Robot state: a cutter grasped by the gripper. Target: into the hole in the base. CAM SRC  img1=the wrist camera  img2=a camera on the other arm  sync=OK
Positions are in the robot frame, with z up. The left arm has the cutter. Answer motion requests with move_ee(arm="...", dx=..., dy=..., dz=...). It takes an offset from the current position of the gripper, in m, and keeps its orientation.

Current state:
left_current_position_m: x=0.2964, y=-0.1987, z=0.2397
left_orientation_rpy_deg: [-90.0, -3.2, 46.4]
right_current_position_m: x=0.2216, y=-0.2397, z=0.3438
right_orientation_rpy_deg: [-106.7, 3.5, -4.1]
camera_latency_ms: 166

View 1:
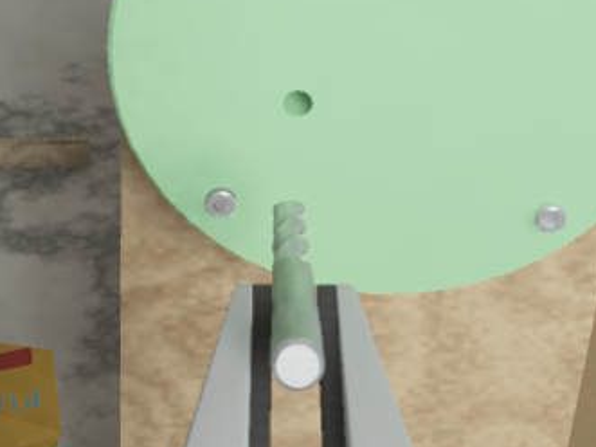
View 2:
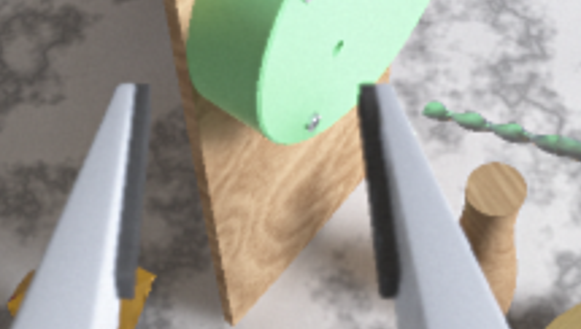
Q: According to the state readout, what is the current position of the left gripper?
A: x=0.2964, y=-0.1987, z=0.2397

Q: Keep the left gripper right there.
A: move_ee(arm="left", dx=0.0000, dy=0.0000, dz=0.0000)

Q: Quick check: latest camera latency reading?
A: 166 ms
